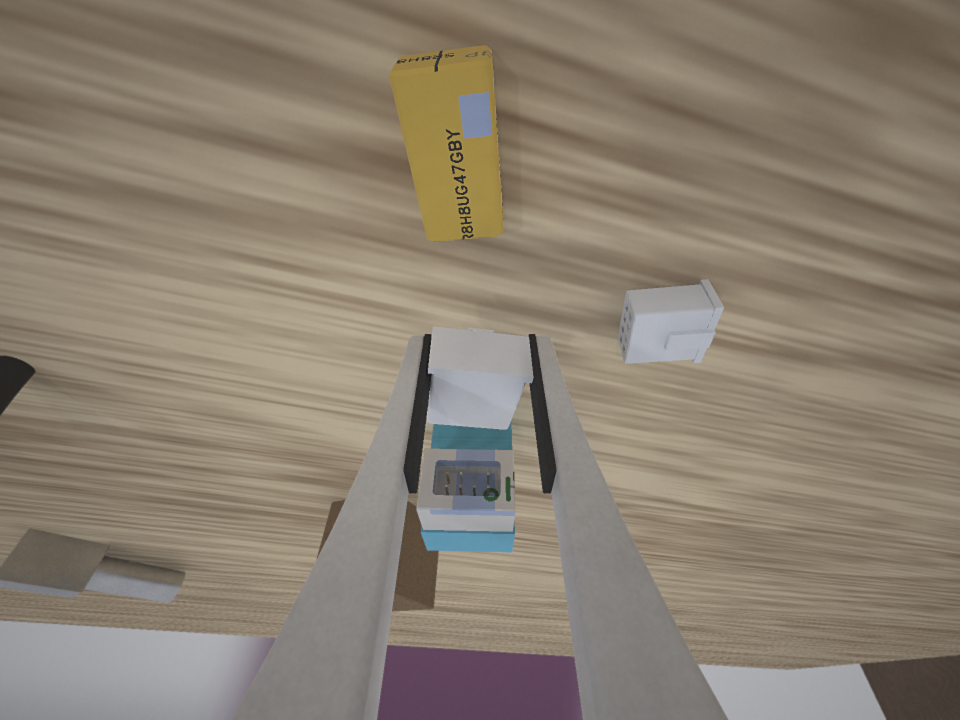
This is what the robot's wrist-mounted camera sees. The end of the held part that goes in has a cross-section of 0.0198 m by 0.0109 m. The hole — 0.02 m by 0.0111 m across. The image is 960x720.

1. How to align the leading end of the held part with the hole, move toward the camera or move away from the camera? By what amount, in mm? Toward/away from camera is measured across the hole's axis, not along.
3.5 mm toward

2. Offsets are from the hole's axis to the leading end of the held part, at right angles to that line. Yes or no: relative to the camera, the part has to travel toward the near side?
Yes

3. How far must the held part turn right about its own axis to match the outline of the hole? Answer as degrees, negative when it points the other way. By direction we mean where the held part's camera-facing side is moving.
-1

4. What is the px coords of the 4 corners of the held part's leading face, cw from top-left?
(430, 387), (506, 394), (508, 430), (426, 423)

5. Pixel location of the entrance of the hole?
(467, 477)

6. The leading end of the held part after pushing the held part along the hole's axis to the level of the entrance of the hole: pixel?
(471, 466)

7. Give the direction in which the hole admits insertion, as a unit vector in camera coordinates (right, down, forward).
[0.01, 0.66, 0.75]

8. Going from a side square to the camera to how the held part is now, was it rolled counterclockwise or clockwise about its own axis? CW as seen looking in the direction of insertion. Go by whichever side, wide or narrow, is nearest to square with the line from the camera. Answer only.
counterclockwise

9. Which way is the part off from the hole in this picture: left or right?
right

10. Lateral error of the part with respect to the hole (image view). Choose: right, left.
Right

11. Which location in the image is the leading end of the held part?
(468, 408)

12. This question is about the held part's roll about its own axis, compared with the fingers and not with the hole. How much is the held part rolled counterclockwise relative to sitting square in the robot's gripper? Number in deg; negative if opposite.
0

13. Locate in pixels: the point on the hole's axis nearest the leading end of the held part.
(462, 420)

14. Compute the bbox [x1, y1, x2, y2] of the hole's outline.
[432, 460, 500, 496]

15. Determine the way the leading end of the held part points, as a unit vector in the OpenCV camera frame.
[-0.15, 0.65, 0.75]

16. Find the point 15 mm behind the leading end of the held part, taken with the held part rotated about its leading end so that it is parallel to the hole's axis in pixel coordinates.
(466, 369)

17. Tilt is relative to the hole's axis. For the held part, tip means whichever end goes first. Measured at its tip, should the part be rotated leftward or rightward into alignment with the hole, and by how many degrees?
Rightward, 9°

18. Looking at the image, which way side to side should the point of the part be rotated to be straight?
Right

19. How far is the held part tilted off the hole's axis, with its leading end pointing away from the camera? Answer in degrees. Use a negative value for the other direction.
1

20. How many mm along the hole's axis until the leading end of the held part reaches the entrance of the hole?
31.2 mm

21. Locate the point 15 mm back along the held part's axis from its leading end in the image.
(477, 370)
